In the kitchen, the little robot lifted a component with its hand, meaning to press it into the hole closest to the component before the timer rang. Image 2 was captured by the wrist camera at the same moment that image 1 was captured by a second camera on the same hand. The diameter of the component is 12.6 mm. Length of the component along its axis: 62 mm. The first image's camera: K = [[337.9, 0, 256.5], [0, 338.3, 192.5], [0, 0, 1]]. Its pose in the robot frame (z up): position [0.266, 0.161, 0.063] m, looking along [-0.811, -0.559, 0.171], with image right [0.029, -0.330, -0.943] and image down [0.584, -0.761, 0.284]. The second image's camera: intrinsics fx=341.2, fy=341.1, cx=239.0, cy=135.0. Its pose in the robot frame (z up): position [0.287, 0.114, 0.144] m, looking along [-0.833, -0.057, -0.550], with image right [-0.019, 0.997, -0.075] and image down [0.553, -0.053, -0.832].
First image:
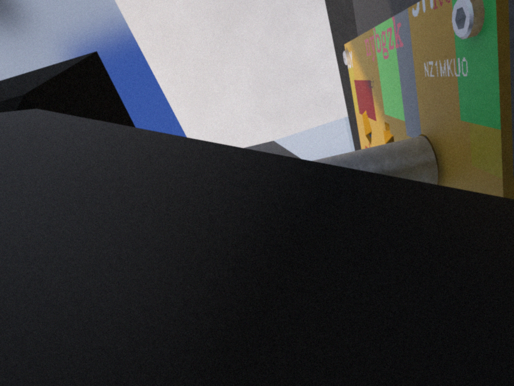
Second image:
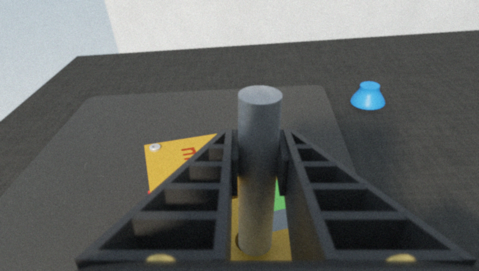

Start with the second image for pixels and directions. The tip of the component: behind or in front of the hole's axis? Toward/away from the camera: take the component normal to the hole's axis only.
in front
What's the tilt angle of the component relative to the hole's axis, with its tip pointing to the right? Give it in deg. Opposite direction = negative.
0.0
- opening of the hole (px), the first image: (426, 161)
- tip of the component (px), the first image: (425, 163)
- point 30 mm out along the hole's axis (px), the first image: (299, 189)
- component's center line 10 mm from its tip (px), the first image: (380, 173)
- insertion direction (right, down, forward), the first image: [0.97, -0.21, -0.15]
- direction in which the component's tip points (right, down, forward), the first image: [0.97, -0.21, -0.15]
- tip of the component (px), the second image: (254, 242)
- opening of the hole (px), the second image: (251, 240)
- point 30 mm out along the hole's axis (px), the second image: (253, 179)
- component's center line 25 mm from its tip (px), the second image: (256, 192)
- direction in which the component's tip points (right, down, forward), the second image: [0.00, 0.85, 0.53]
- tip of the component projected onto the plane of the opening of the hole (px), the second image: (254, 244)
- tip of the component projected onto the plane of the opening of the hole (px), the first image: (430, 162)
